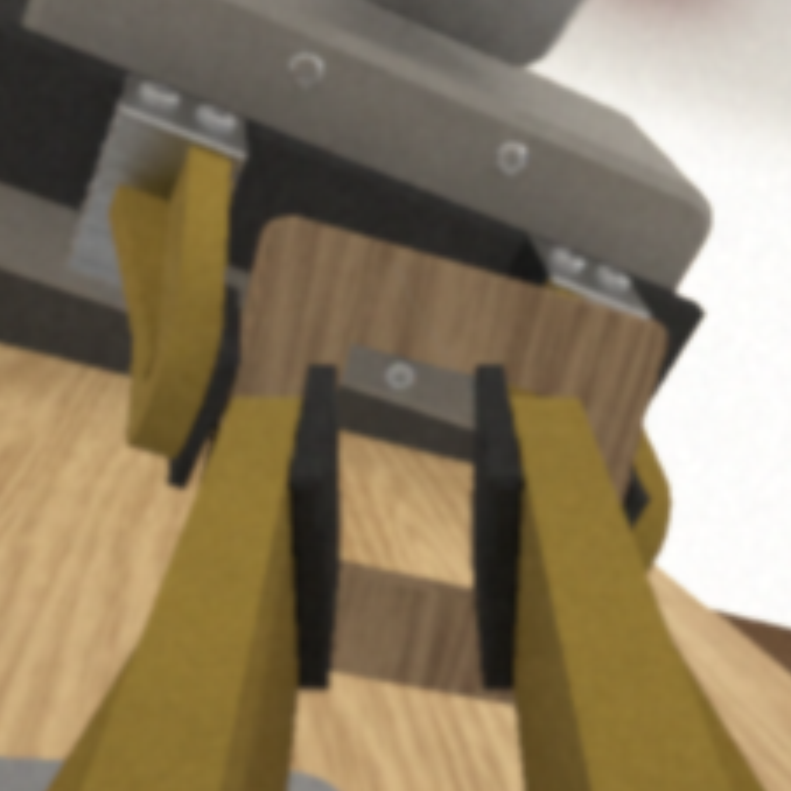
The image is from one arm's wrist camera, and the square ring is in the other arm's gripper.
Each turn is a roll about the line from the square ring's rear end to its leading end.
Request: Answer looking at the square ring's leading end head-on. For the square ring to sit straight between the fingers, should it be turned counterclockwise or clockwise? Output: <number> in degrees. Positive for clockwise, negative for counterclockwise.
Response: 5
